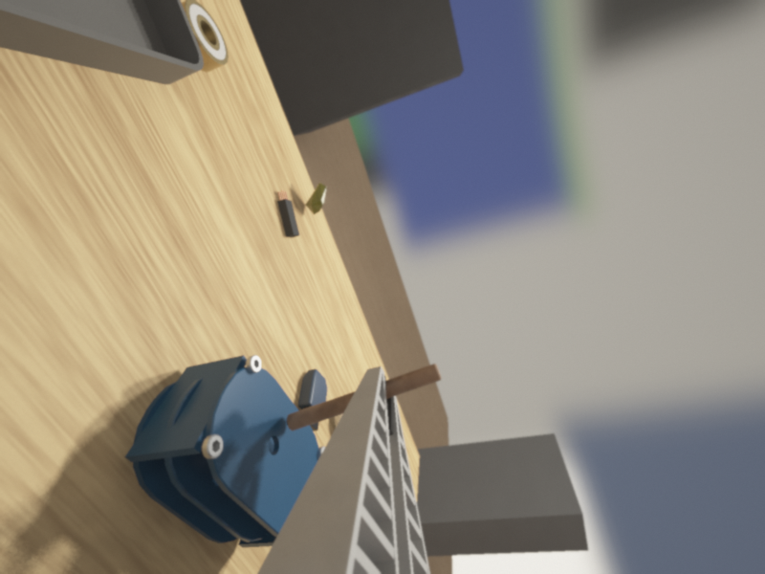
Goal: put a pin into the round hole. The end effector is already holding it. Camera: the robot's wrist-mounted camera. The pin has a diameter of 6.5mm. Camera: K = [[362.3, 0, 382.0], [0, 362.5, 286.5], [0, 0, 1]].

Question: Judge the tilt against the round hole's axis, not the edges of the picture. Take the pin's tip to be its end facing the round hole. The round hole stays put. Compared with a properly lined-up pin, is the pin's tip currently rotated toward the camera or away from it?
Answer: The tip is rotated 5° toward the camera.
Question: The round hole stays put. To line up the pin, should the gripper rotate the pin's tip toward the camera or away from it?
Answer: Rotate the tip 5° away from the camera.
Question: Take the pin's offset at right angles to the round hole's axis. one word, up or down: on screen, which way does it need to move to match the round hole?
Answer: down
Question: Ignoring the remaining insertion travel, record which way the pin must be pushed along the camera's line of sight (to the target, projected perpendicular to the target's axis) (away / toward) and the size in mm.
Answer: Toward, 7.2 mm
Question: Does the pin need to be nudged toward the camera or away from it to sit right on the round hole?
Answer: Toward it
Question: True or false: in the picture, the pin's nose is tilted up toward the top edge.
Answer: False
